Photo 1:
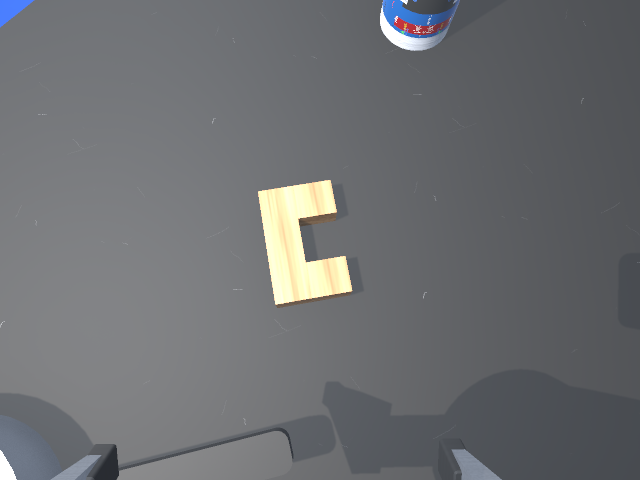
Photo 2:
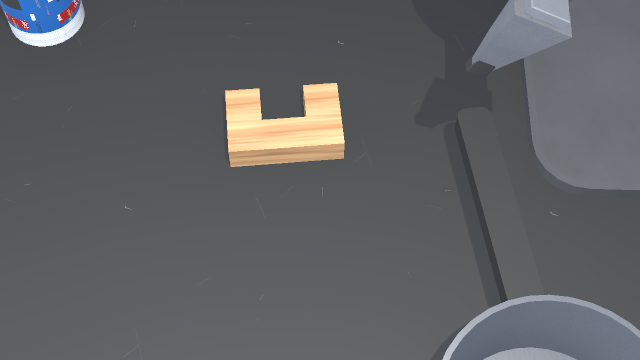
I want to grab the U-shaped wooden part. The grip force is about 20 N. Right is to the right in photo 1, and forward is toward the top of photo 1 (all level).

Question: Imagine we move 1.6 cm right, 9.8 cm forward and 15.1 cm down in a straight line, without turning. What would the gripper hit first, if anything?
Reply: Nothing
